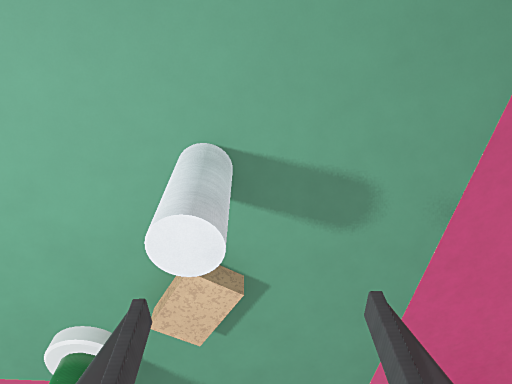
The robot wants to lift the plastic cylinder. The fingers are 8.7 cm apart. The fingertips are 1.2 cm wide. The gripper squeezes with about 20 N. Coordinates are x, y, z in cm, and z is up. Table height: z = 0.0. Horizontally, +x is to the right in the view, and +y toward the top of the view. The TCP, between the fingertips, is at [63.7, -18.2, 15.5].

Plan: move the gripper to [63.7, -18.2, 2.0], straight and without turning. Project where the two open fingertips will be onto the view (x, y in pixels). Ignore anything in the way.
[195, 163] and [311, 159]

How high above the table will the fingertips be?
2.0 cm

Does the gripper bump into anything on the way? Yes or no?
Yes

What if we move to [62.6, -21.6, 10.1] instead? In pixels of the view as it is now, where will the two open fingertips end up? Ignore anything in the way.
[163, 273] and [309, 268]

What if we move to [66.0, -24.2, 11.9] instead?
[221, 328] and [368, 323]
